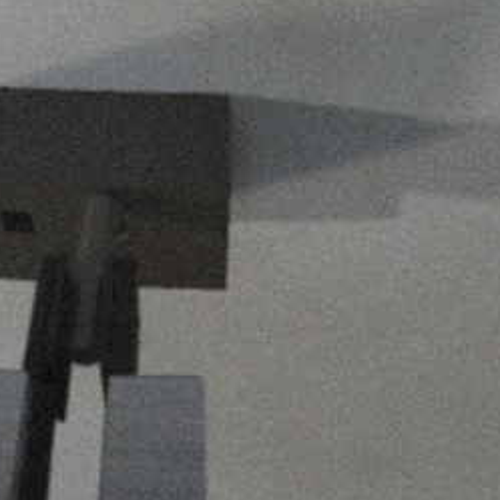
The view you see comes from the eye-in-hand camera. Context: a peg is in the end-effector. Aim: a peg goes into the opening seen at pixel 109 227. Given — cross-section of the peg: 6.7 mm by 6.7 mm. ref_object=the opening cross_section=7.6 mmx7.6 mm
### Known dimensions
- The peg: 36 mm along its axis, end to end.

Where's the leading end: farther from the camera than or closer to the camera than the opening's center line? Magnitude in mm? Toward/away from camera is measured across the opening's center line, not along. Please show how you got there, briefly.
Leading end at (103, 205), opening at (109, 227)
Gap along the axis ≈ 1.2 mm
Pushed straight in, it lands at (104, 200)
Its miss has a component of 25.6 px closer to the camera
Scale that way ≈ 3.26 px/mm
Offset = 25.6 / 3.26 = 7.9 mm
So: 7.9 mm closer
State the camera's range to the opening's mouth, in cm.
17.5 cm
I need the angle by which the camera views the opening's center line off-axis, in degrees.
49
